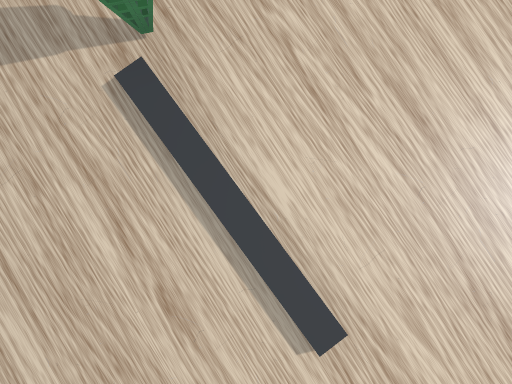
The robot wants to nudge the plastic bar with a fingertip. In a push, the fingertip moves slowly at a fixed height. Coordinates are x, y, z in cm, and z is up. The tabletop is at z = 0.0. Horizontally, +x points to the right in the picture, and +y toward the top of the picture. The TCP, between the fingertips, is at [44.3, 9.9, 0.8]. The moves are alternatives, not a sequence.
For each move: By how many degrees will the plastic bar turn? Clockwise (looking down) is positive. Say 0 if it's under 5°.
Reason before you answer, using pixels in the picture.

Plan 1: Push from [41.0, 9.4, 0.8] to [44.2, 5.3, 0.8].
Center of mass: [228, 202]
Path: [93, 31] to [142, 93]
The line of the push goes through the center of mass.
That leaves almost no lever to turn it.
Answer: 0

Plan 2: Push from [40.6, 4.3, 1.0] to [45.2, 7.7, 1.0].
Center of mass: [228, 202]
Path: [82, 109] to [158, 55]
Looking along the push, its line passes 10.0 cm left of the center of mass.
Pushing on the left turns it clockwise.
Answer: 14

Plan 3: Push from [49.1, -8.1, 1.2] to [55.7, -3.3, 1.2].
Center of mass: [228, 202]
Path: [218, 314] to [328, 231]
Looking along the push, its line passes 5.0 cm right of the center of mass.
Pushing on the right turns it counterclockwise.
Answer: -28
